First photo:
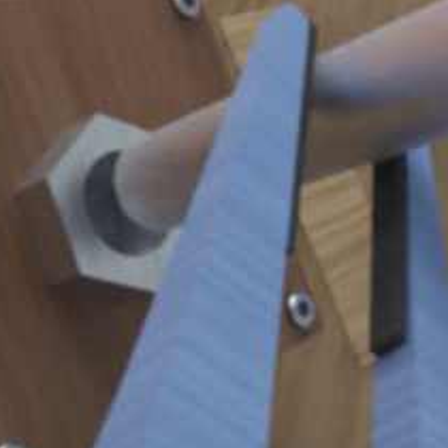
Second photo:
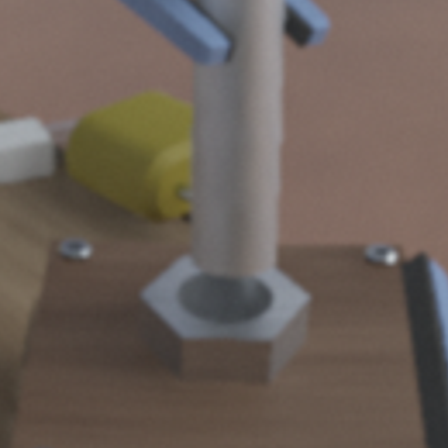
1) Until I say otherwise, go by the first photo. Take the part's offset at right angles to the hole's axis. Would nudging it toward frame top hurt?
Yes

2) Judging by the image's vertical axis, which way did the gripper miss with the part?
Up

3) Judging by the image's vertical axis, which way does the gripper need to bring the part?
Down

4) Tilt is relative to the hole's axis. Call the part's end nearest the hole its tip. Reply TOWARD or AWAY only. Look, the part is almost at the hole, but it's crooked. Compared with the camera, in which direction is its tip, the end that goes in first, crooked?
AWAY

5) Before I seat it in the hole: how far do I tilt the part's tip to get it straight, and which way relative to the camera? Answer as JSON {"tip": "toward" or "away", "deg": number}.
{"tip": "toward", "deg": 8}

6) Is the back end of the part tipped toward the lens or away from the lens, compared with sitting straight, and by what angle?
Toward the lens, 8°
